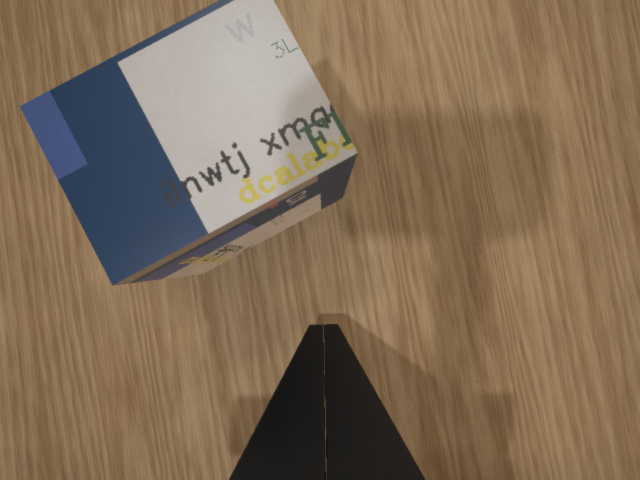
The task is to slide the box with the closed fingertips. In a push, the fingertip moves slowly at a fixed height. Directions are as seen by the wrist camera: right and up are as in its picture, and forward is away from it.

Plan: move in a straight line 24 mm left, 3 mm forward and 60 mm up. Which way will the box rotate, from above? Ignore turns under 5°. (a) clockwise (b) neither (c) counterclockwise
c

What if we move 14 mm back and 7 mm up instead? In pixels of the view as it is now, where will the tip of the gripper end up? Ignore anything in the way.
(324, 322)

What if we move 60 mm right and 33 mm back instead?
(541, 363)

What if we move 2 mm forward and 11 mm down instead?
(323, 364)
